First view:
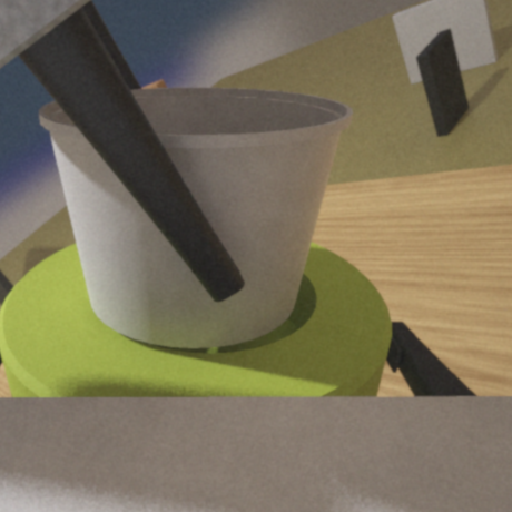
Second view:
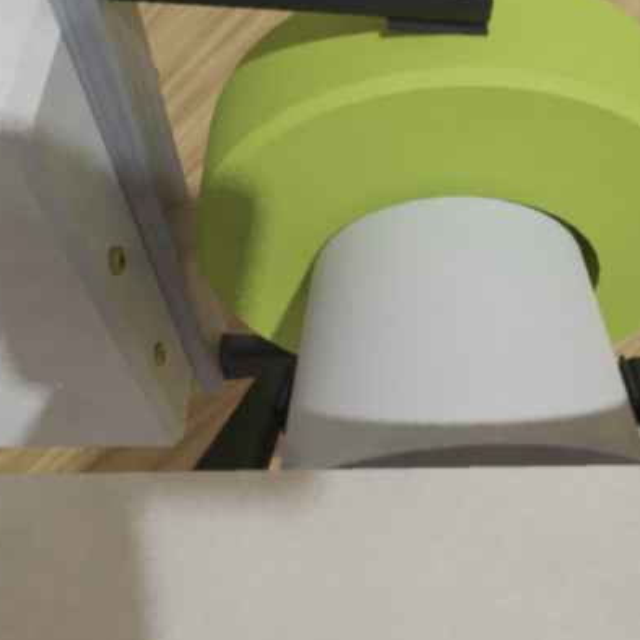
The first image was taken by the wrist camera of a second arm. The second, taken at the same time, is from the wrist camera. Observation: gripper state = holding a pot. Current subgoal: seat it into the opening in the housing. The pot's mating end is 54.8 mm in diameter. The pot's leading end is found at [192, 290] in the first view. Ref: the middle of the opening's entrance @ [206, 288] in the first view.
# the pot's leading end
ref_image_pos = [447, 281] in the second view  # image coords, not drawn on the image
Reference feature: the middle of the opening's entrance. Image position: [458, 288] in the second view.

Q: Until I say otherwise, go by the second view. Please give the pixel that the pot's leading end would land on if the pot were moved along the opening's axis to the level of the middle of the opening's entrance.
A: [447, 277]

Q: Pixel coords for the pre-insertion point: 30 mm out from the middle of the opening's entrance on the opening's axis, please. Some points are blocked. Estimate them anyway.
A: [464, 420]

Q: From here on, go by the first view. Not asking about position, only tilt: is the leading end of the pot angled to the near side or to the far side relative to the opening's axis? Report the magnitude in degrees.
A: Near side, 2°

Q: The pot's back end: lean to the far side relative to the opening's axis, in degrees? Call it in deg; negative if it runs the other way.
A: 2

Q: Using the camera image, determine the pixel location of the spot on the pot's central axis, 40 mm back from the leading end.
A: [193, 138]

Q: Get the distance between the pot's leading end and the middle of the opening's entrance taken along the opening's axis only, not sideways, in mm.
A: 1.1 mm

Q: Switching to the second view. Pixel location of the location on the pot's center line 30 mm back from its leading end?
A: [457, 417]

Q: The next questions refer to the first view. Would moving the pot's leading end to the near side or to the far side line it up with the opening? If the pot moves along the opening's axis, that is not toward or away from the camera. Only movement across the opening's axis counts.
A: Far side

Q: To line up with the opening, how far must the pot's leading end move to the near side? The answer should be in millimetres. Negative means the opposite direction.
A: -2.9

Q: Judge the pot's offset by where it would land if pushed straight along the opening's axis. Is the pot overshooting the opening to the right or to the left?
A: left

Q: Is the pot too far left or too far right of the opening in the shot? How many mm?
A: Left, 4.1 mm

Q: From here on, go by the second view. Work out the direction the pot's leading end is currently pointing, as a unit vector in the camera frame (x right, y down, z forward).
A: [-0.06, -0.89, 0.46]

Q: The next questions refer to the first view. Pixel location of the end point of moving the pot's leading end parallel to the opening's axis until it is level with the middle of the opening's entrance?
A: [192, 293]
